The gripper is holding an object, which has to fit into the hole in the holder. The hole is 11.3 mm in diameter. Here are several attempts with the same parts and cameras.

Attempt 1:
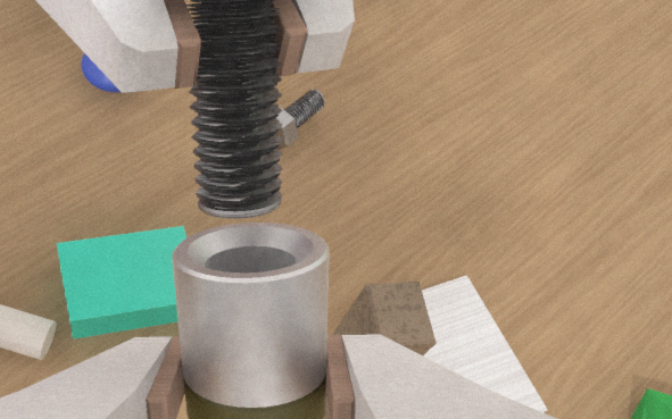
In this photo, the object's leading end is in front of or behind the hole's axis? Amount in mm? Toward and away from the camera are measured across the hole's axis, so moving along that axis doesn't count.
in front, 2 mm

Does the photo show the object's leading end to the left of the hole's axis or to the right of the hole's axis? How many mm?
left, 1 mm

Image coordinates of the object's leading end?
[239, 205]

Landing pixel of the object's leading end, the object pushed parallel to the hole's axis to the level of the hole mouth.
[241, 253]

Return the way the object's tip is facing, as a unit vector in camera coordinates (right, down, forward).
[0.05, 0.87, 0.49]

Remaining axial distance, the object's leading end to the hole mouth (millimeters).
6 mm

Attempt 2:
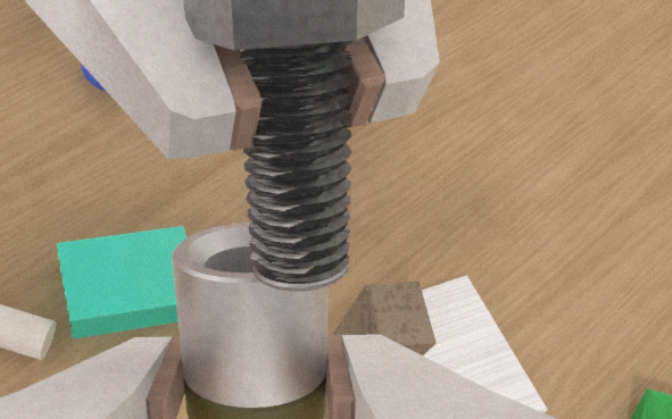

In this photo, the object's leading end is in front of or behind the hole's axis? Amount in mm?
in front, 14 mm

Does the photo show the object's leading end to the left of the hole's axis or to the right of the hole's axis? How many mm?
right, 5 mm

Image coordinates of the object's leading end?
[300, 269]

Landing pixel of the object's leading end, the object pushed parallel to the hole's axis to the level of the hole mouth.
[300, 294]

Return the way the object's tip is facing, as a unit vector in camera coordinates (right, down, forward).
[0.09, 0.83, 0.54]

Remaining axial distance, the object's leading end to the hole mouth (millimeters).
3 mm

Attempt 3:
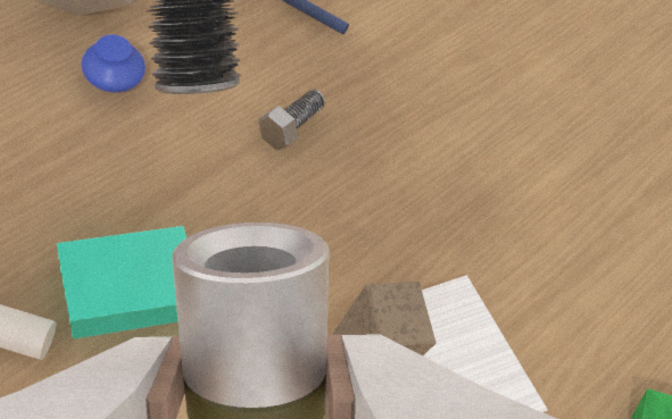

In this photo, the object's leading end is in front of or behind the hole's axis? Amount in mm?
behind, 3 mm

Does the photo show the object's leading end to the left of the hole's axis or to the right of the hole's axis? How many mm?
left, 5 mm

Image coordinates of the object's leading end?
[197, 86]

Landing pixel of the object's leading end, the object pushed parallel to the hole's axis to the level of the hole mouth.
[207, 241]

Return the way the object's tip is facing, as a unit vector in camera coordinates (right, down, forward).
[0.06, 0.87, 0.48]

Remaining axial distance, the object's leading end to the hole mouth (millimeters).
18 mm

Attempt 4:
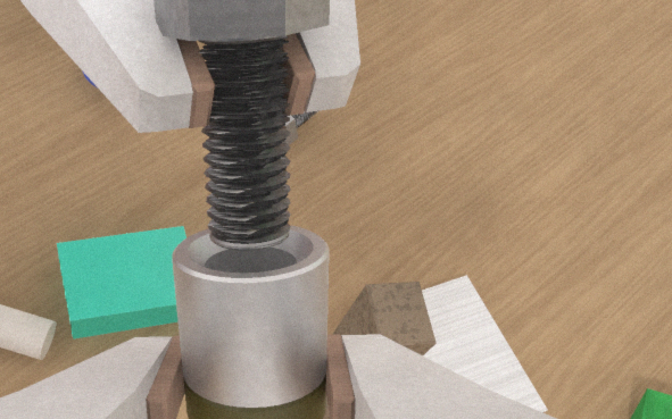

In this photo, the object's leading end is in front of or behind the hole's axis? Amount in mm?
0 mm

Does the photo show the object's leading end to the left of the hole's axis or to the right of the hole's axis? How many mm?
0 mm

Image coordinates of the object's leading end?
[249, 236]

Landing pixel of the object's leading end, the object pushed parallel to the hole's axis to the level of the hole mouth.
[249, 247]

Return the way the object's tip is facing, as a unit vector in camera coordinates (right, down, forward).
[0.06, 0.87, 0.48]

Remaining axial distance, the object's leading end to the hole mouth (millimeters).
1 mm
